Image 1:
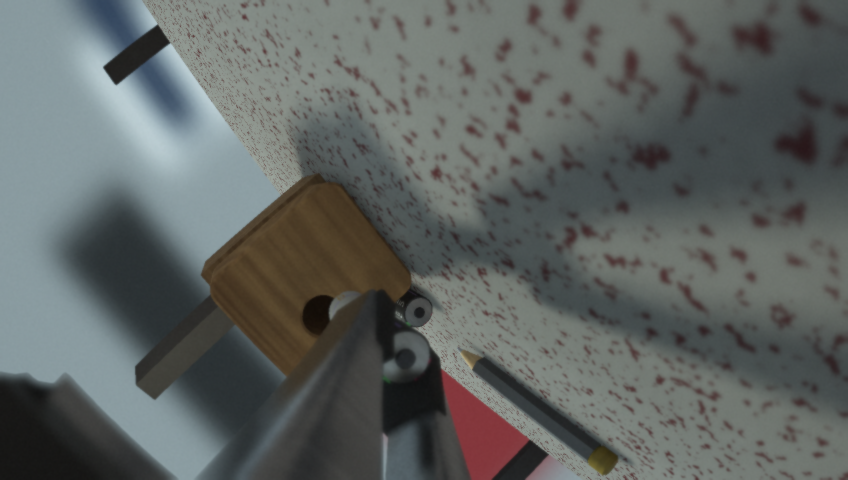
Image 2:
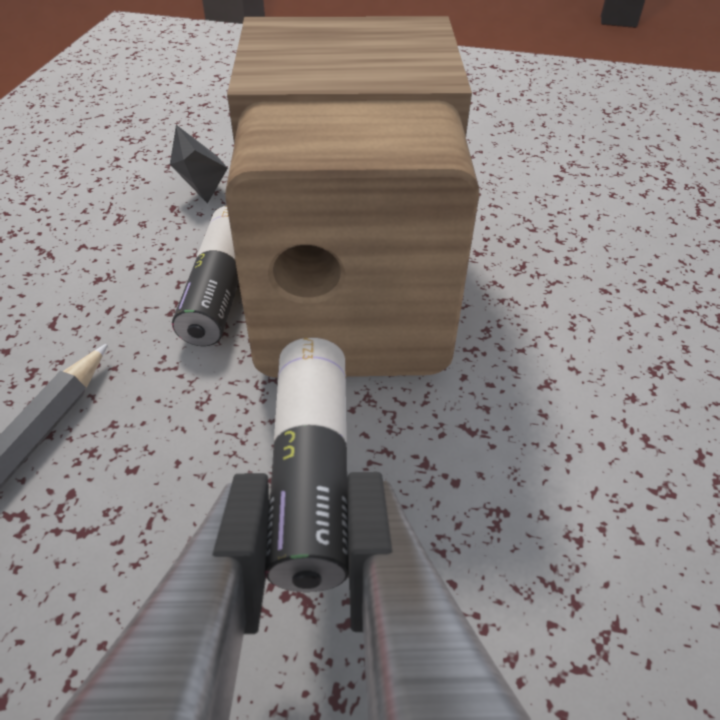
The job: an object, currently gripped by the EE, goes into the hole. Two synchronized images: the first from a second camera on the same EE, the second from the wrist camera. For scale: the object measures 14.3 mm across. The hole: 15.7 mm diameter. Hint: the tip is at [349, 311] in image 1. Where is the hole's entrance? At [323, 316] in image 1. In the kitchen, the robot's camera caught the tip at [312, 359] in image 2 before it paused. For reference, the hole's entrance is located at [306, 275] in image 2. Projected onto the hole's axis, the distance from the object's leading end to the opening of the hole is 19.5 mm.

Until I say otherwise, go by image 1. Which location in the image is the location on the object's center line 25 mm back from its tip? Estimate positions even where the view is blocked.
[372, 331]
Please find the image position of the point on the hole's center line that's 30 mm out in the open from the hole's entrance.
[343, 338]
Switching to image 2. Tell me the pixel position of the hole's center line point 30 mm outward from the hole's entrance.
[303, 371]
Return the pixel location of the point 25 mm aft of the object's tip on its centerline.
[310, 453]
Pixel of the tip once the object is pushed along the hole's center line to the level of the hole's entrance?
[313, 299]
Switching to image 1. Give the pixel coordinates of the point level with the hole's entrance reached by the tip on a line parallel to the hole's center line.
[336, 299]
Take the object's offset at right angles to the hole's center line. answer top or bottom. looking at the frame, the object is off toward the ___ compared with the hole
top
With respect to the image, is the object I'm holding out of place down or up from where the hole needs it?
up
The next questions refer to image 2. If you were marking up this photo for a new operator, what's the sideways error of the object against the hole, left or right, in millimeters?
Right, 2 mm
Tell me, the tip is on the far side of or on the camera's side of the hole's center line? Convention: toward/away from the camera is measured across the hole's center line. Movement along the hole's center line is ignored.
far side
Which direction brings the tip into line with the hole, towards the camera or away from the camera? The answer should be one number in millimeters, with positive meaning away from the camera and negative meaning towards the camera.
-8
